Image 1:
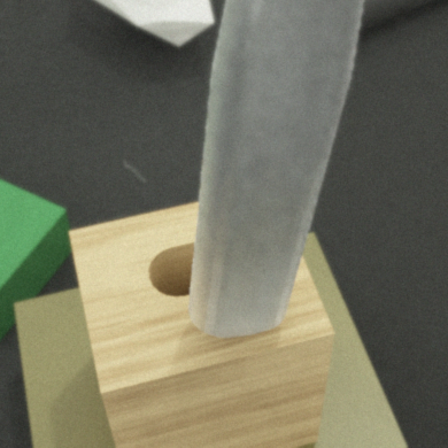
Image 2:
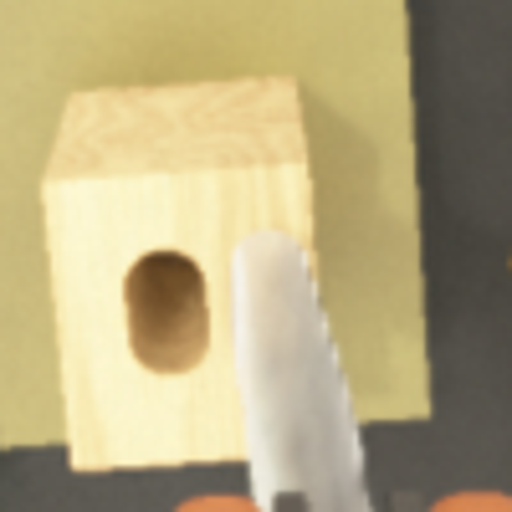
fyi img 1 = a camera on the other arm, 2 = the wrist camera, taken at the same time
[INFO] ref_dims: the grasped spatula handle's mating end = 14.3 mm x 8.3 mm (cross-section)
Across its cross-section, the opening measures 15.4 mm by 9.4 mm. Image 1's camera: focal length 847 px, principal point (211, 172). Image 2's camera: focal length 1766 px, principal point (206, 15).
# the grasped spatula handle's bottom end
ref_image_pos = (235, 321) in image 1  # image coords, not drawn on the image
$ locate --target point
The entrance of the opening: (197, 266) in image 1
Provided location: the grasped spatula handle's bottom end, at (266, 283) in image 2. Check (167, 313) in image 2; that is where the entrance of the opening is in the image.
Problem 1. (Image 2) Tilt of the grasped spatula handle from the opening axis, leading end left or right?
Left
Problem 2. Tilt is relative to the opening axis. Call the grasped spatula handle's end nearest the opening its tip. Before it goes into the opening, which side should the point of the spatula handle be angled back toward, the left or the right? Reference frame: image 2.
It should be angled back toward the right.
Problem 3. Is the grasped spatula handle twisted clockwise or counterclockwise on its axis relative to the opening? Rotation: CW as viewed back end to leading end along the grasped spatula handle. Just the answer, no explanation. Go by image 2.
Clockwise
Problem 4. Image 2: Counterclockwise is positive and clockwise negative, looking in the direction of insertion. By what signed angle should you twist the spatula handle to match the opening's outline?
+5.3°
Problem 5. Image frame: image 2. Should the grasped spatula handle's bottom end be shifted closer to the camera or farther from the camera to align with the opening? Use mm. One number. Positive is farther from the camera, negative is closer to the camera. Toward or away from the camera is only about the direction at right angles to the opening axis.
3.9
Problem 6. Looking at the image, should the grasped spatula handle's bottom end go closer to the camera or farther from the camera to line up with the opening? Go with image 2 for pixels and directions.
Farther
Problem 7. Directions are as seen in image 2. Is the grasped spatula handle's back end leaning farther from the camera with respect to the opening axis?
No
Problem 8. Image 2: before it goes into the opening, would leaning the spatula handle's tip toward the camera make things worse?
no
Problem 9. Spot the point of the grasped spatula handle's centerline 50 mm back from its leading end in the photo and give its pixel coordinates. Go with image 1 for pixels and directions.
(281, 75)
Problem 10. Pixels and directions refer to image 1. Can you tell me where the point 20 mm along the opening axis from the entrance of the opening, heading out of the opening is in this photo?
(191, 184)
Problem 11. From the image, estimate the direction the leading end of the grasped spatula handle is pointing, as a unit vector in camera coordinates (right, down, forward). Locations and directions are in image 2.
[-0.03, -0.13, 0.99]
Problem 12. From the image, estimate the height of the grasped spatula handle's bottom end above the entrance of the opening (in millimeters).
0.6 mm
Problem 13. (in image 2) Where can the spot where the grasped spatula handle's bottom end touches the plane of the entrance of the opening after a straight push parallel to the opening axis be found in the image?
(266, 281)
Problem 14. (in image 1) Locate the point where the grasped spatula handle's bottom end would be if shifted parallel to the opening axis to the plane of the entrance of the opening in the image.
(235, 323)
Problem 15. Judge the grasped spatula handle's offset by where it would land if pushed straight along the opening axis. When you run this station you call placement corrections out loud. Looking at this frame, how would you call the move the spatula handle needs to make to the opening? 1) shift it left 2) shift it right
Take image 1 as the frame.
1
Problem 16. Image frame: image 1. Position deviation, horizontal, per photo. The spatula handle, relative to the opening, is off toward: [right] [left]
Right
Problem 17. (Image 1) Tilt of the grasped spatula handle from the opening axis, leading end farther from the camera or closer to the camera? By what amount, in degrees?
Farther, 1.4°
